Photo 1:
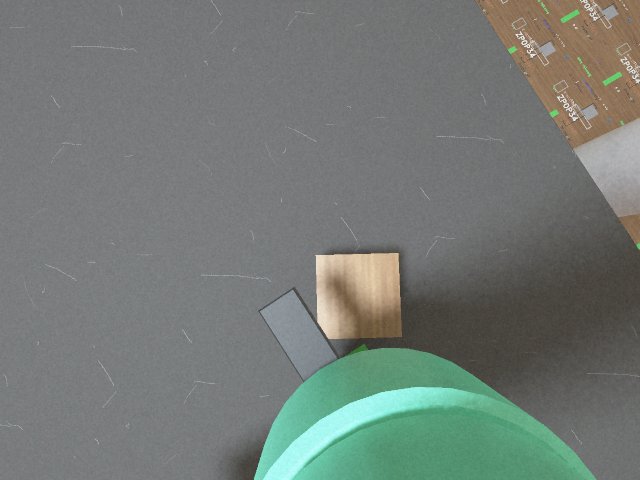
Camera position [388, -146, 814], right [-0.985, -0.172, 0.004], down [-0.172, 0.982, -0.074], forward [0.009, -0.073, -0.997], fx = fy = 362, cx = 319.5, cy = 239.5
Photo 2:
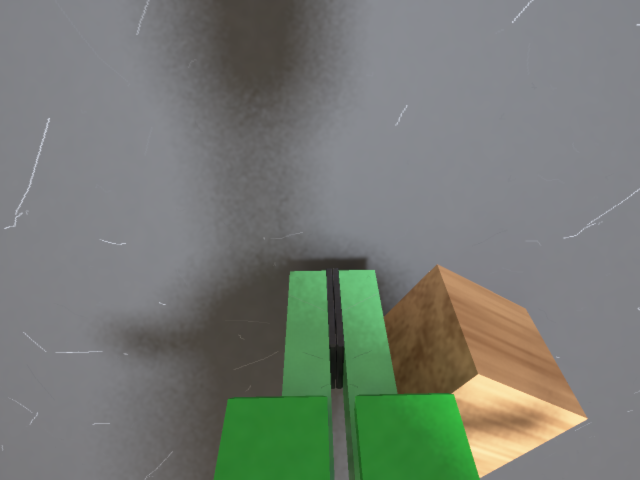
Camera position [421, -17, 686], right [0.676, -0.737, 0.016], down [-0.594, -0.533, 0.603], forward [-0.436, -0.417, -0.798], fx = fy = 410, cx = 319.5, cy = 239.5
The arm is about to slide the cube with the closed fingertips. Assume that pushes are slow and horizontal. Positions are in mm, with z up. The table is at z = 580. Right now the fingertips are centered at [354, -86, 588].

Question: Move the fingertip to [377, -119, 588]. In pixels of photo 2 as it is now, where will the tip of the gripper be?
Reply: [449, 301]

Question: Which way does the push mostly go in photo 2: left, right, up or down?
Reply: right

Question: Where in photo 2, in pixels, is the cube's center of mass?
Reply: [459, 371]

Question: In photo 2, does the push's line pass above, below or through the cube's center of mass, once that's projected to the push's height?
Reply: Above it

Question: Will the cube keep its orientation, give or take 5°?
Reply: No

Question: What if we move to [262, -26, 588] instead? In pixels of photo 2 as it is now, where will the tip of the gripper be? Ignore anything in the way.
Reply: [41, 347]
